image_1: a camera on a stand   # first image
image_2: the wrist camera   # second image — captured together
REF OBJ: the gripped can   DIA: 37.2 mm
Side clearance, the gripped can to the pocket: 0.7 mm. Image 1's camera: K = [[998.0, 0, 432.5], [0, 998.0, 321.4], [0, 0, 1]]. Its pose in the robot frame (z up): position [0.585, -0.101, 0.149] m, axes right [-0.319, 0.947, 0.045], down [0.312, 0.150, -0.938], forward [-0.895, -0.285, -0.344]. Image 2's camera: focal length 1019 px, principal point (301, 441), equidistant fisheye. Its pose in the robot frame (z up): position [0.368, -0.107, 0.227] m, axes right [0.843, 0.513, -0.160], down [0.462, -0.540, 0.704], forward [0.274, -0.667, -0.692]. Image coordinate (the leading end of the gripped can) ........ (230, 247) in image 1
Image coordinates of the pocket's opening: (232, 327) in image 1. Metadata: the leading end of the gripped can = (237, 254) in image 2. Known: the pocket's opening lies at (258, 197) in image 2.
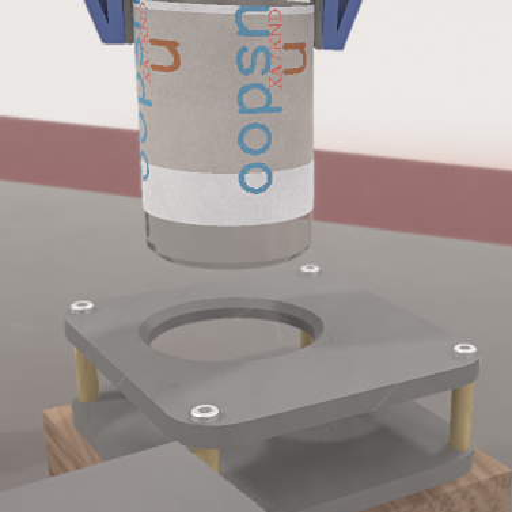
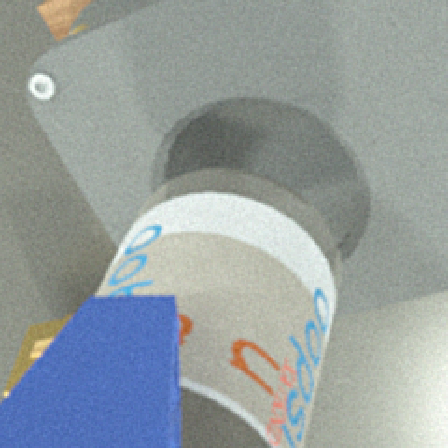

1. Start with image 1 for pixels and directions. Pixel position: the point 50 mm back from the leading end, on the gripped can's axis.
(224, 18)
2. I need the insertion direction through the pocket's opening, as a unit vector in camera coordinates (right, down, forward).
[-0.05, 0.94, 0.34]
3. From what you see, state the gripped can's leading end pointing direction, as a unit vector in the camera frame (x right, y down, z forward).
[-0.05, 0.94, 0.34]
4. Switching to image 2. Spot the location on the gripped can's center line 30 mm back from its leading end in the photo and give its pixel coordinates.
(196, 365)
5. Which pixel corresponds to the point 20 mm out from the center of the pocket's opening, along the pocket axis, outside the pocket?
(236, 256)
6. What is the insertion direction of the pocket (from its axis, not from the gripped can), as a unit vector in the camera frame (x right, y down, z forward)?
[0.16, -0.70, 0.69]
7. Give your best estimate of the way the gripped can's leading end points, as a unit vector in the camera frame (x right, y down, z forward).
[0.16, -0.70, 0.69]
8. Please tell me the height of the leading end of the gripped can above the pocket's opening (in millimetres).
19.2 mm
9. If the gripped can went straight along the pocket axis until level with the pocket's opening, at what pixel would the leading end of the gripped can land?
(258, 197)
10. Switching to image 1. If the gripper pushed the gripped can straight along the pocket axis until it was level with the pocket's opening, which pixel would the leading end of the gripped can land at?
(232, 326)
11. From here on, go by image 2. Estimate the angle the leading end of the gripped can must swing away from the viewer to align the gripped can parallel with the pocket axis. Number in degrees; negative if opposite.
0
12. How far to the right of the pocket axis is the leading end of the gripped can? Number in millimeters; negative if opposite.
0.0
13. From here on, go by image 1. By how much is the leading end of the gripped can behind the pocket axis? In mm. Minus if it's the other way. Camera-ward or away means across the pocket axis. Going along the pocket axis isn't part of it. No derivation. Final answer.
0.0
